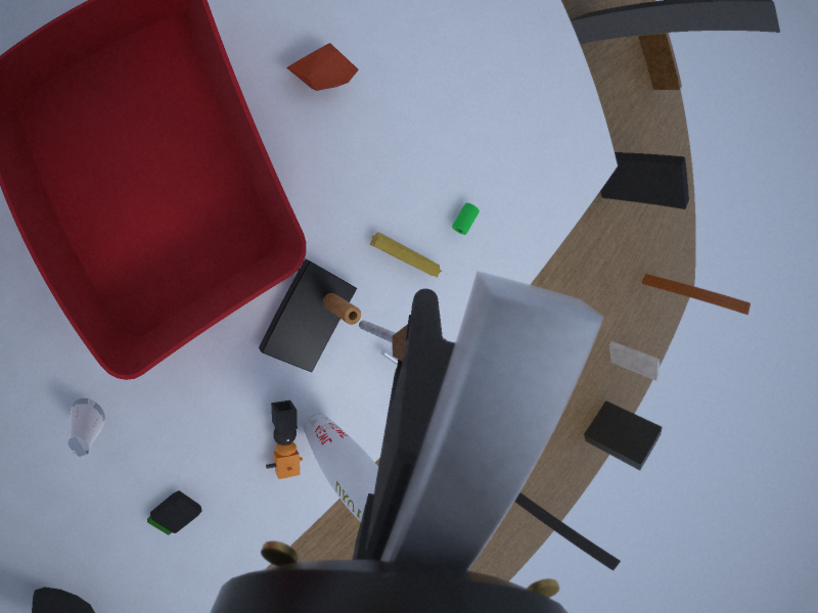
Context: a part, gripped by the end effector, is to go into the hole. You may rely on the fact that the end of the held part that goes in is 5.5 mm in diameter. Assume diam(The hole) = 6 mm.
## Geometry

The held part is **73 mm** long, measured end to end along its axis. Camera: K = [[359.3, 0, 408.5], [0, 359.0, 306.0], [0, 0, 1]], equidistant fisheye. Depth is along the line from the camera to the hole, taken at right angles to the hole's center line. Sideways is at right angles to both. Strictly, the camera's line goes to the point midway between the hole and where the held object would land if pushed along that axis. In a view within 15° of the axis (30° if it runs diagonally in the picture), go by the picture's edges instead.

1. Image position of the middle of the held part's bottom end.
(363, 324)
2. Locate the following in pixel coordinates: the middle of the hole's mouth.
(353, 315)
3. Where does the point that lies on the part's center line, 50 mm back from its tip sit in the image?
(403, 342)
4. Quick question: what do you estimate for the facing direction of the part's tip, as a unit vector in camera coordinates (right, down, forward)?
[-0.49, -0.12, 0.86]
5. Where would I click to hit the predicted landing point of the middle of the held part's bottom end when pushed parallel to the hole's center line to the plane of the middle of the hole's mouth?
(349, 315)
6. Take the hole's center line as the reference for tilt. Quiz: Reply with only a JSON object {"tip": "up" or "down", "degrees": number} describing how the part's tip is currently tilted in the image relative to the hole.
{"tip": "down", "degrees": 4}
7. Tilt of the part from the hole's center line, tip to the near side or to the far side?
far side
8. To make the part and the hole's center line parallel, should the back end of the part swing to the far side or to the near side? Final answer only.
far side
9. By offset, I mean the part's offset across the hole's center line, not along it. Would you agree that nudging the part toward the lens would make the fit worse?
Yes
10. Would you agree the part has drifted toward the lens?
Yes
